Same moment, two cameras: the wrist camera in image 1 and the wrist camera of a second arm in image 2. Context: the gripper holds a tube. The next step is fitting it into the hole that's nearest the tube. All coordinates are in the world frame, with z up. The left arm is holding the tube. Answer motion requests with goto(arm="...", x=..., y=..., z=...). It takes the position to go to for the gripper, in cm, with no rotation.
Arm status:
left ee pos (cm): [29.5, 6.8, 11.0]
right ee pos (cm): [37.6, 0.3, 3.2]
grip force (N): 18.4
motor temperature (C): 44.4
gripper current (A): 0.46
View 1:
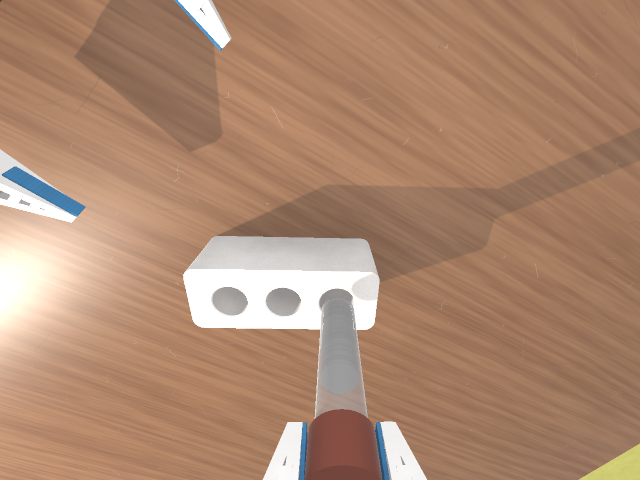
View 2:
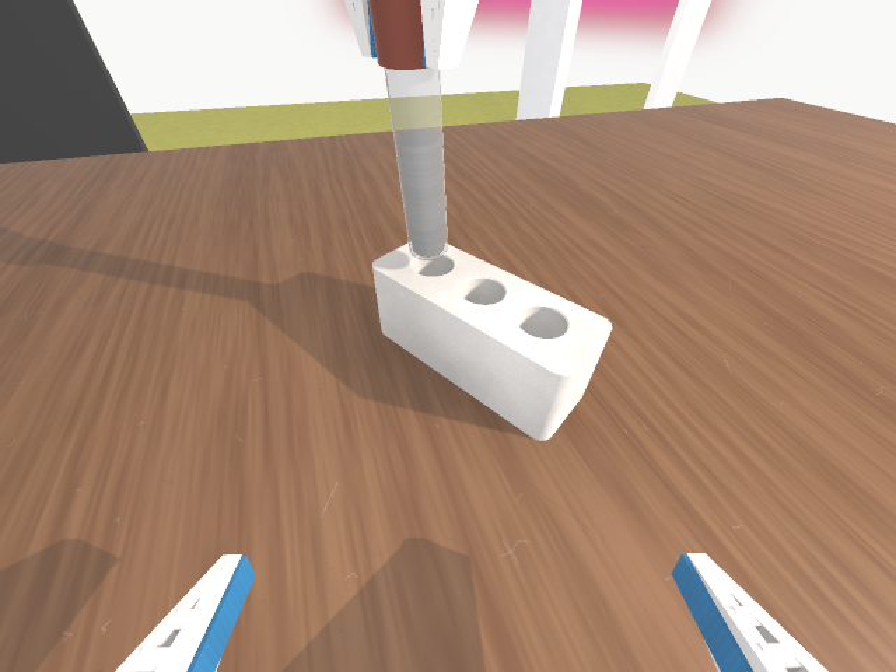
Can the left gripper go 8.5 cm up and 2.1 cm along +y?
goto(arm="left", x=29.5, y=8.9, z=19.5)

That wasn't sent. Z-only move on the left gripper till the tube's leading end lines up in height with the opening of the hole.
goto(arm="left", x=29.5, y=6.8, z=10.2)
